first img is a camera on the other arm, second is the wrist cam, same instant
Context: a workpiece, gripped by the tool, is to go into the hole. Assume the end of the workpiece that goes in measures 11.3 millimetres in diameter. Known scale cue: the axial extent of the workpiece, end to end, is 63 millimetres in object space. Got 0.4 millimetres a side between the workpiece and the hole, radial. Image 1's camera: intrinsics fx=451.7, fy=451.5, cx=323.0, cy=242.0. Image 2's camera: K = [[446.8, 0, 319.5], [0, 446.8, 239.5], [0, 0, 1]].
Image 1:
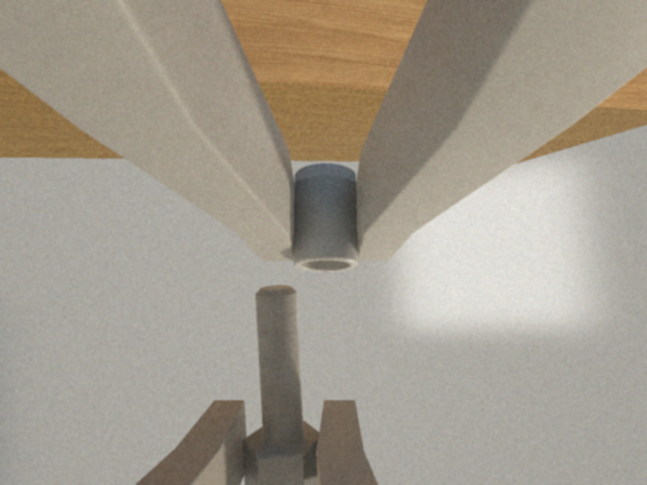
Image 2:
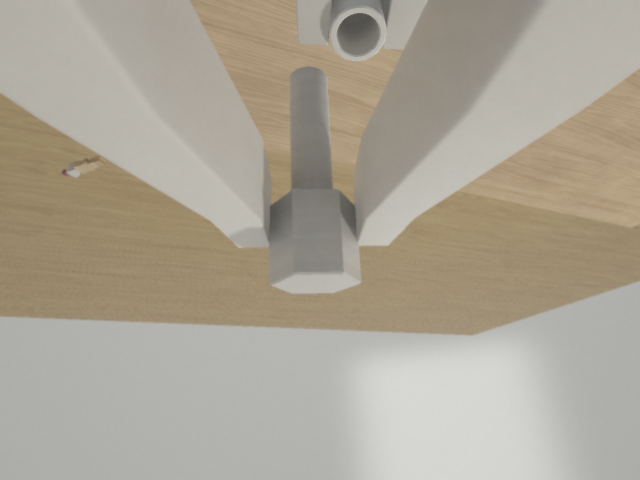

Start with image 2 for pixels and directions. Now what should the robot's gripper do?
Tilt the workpiece's tail end 18° towards the camera, pivoting on its tip. Move the workpiece 15.3 mm right and 9.0 mm towards the camera. Then guide it straight in.
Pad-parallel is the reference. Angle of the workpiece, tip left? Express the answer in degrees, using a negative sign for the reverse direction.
1
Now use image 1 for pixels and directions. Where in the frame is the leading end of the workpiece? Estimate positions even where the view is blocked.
[275, 287]
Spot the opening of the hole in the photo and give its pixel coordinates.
[325, 265]
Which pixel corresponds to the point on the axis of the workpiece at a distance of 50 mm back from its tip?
[285, 466]
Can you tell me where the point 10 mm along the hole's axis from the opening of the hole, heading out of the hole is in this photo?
[325, 306]
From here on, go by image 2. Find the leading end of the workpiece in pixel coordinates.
[307, 75]
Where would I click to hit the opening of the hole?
[358, 35]
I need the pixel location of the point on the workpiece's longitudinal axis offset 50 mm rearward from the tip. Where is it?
[313, 234]
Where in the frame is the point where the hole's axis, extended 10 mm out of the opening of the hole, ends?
[360, 54]
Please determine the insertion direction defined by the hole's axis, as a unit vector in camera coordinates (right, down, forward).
[-0.02, -0.79, 0.61]
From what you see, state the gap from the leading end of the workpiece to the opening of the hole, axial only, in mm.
3.5 mm
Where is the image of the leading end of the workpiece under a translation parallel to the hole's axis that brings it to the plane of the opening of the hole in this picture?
[307, 69]
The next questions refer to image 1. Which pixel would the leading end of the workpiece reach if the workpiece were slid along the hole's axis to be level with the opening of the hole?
[276, 274]
